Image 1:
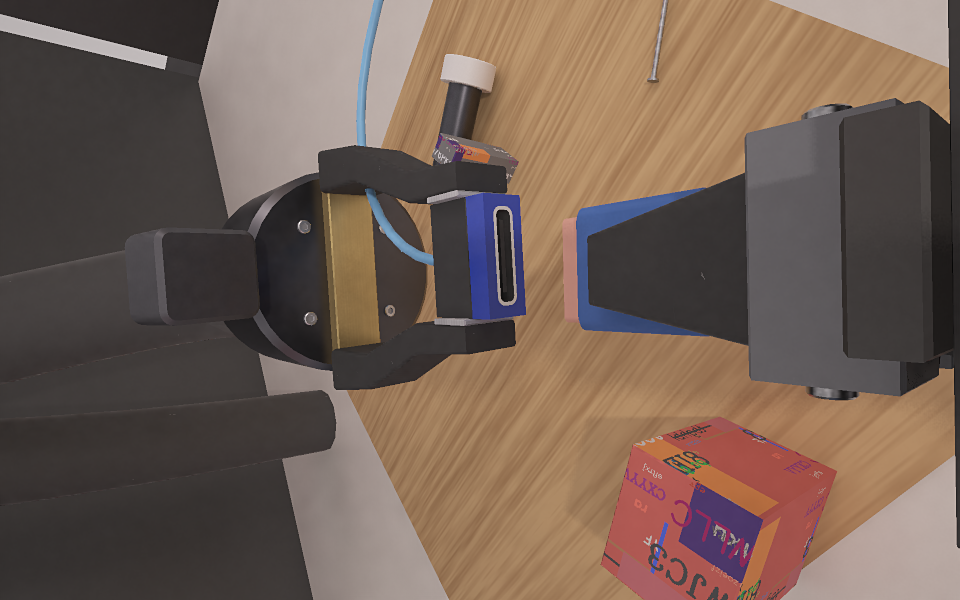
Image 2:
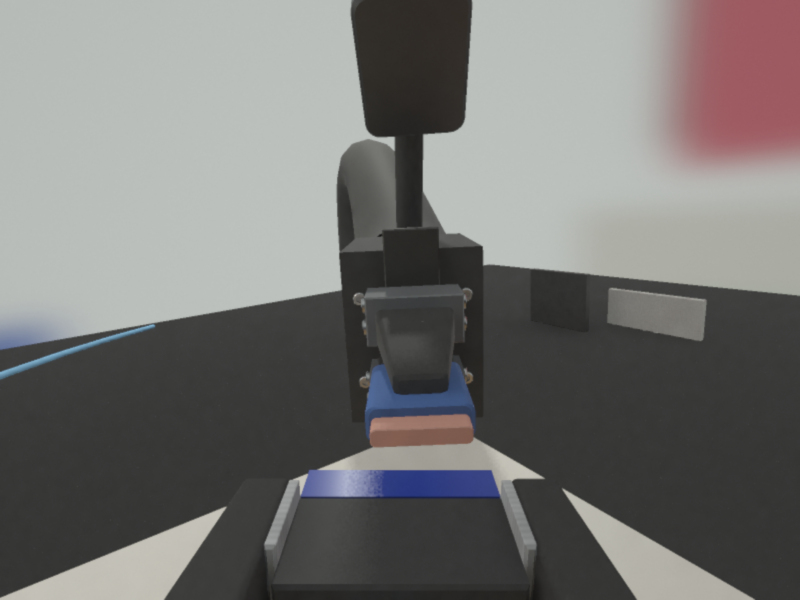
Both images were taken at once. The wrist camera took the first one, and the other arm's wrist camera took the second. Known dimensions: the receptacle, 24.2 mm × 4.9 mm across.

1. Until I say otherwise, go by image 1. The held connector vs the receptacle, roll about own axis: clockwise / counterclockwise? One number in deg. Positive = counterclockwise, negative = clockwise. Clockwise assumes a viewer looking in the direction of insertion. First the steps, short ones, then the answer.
Across its leading end, its midline runs from (568, 219) to (570, 322)
Matched to the receptacle, that would run from (566, 219) to (571, 322)
So it's rolled about 3° clockwise
Answer: -3
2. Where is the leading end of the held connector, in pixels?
(569, 270)
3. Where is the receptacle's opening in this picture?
(505, 255)
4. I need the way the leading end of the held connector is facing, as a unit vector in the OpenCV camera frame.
[-0.64, 0.01, 0.77]
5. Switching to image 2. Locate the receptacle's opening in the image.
(400, 502)
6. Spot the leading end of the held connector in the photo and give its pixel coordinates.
(421, 437)
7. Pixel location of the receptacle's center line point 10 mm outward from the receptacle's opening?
(400, 468)
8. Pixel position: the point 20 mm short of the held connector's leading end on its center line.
(418, 398)
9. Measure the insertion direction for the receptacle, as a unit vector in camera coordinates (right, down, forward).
[0.00, 0.23, -0.97]
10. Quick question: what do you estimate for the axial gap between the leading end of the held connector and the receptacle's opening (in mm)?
21.7 mm
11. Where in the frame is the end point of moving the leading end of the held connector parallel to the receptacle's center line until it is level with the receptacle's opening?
(427, 501)
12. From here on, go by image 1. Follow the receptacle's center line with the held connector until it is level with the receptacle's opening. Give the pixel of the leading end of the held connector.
(505, 274)
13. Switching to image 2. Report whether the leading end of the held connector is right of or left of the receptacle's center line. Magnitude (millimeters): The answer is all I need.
right, 4.9 mm
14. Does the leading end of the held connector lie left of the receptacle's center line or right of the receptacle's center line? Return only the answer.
right
